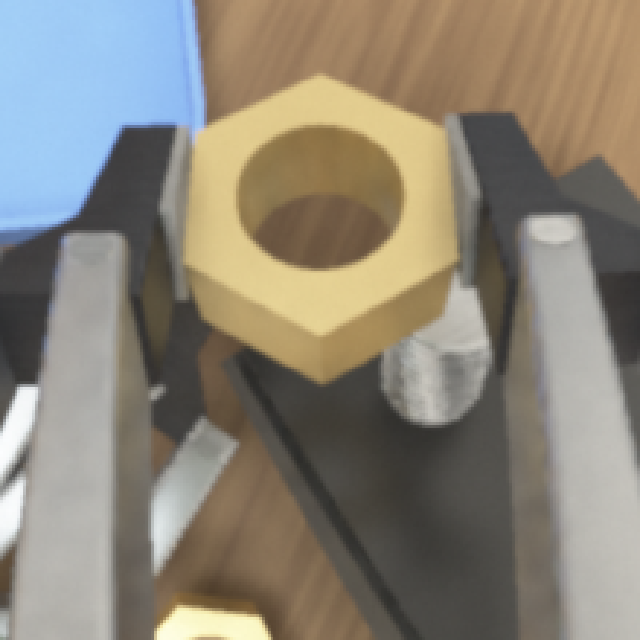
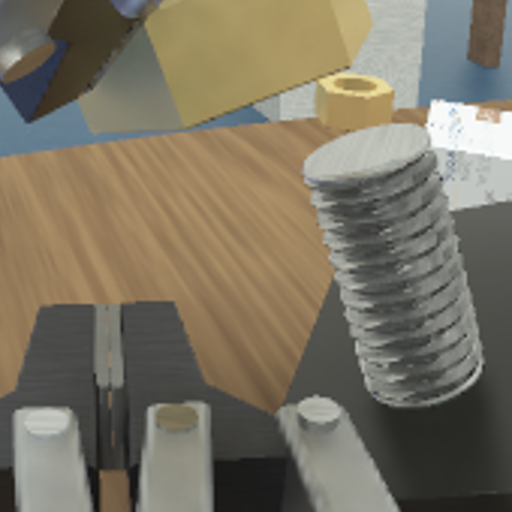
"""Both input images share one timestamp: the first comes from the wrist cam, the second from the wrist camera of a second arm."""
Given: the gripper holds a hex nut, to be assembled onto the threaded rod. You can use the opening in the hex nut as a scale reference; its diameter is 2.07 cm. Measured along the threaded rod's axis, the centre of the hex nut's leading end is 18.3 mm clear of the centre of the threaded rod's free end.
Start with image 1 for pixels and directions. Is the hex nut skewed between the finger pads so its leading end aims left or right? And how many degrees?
0°

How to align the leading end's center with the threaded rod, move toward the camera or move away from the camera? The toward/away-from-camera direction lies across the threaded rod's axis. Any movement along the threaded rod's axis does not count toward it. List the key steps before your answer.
Image 1: leading end at [322, 257], threaded rod at [453, 293]
Image 2: leading end at [236, 77], threaded rod at [364, 147]
Let g be the gap along the axis, d the offset away from image 1's camera, and s the offset to the right in image 1
s ≈ -19.7 mm
In image 1 it looks 0.2 mm out along the axis: 0.44 g + 0.88 d + 0.14 s = 0.2
In image 2 it looks 12.4 mm out along the axis: 0.95 g + 0.24 d + 0.19 s = 12.4
Solving: g = 18.5 mm, d = -5.9 mm
So: away

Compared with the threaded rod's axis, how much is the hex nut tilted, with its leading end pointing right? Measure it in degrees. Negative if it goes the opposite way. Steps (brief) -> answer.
Leading end at [322, 257]
10 mm back along its center line: [321, 222]
If it were straight, that would be at [321, 221]
The difference has a component of 0.1 px left
At about 7.81 px/mm, that's 0.1 / 7.81 = 0.0 mm
Its back end leans asin(0.0 / 10) = 0° that way
So: 0

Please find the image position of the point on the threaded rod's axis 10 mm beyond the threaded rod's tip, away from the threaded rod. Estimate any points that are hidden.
[461, 264]

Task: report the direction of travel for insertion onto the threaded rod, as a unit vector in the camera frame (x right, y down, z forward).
[0.01, 0.60, 0.80]

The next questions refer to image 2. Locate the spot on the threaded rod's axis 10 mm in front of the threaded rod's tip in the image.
[343, 82]

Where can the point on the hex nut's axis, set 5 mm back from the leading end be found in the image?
[221, 38]

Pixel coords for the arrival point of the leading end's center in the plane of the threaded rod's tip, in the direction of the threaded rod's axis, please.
[284, 214]

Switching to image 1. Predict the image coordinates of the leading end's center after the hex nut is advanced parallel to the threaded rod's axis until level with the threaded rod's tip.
[324, 312]
